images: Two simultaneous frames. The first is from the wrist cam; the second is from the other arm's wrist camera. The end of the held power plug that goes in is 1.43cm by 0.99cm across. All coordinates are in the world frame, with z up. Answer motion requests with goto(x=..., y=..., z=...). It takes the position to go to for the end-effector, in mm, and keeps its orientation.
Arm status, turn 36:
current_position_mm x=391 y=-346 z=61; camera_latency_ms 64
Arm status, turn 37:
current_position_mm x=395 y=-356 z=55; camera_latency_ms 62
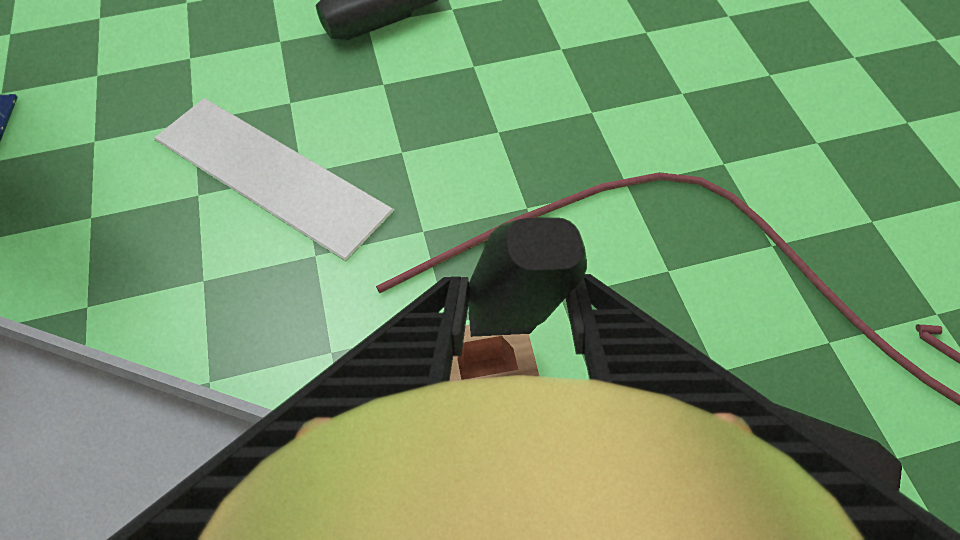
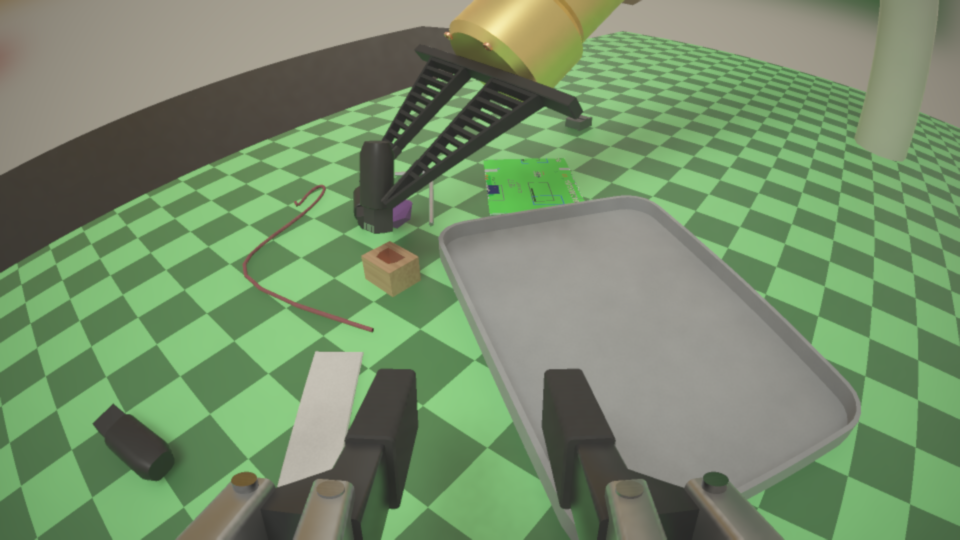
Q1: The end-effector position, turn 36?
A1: x=391 y=-346 z=61
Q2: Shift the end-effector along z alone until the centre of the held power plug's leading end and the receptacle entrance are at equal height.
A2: goto(x=395, y=-356, z=39)
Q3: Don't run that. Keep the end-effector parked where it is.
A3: goto(x=395, y=-356, z=55)
